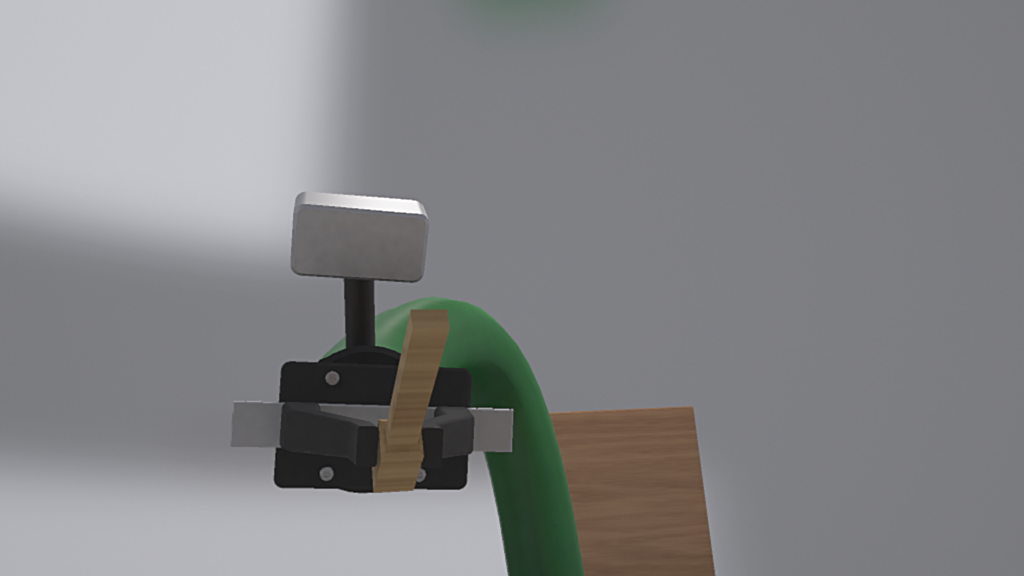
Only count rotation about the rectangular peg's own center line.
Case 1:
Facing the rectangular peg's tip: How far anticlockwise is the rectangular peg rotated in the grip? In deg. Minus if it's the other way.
4
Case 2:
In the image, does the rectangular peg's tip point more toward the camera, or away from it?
toward
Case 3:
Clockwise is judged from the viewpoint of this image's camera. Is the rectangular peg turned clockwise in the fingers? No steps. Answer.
no
